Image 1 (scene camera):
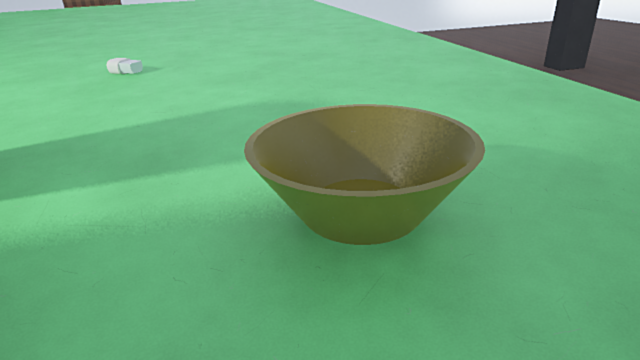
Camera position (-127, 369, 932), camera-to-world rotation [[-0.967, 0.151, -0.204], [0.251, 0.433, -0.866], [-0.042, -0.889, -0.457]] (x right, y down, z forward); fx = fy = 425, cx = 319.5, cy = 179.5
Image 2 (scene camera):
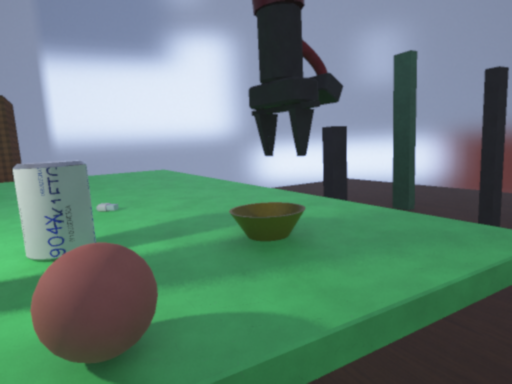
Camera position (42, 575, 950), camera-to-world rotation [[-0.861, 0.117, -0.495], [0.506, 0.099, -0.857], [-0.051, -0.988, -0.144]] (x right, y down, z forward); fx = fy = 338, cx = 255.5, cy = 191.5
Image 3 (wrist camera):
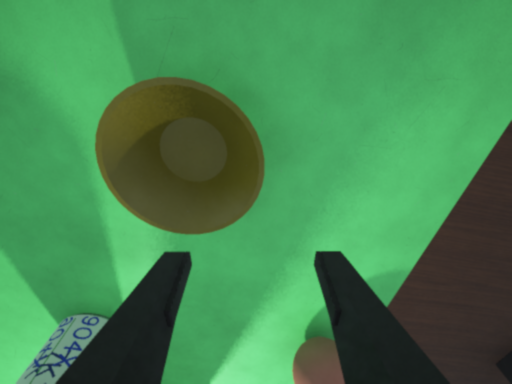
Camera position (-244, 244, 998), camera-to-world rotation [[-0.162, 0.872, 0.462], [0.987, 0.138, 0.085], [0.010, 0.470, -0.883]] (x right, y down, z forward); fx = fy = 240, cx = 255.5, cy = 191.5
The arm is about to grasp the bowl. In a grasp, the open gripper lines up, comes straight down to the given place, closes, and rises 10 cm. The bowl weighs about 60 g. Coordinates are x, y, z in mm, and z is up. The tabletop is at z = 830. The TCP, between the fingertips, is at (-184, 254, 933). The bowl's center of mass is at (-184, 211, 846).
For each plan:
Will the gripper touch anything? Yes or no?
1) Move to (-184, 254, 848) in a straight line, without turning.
No
